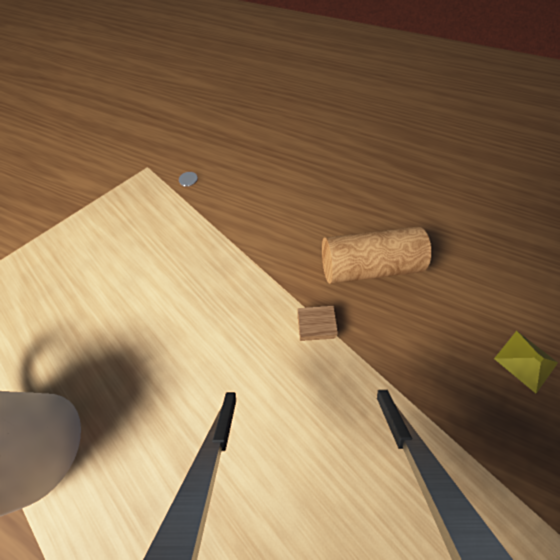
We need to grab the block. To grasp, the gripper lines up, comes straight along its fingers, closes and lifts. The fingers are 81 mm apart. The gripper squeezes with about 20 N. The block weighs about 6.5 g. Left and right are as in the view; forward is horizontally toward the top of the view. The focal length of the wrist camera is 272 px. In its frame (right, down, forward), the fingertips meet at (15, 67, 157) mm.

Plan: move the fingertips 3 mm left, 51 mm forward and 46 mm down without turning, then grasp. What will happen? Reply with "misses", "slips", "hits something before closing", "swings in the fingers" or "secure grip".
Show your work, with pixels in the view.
Open fingertips: (247, 330) and (347, 328)
Their height above the table: 15 mm
Way in: clear.
The fingers overlap it by 1 mm from their tips.
They meet a corner or a slope.
That's too steep for friction to hold.
Answer: slips

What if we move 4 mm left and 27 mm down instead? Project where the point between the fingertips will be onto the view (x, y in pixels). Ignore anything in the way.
(297, 397)

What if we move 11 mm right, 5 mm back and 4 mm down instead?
(325, 405)
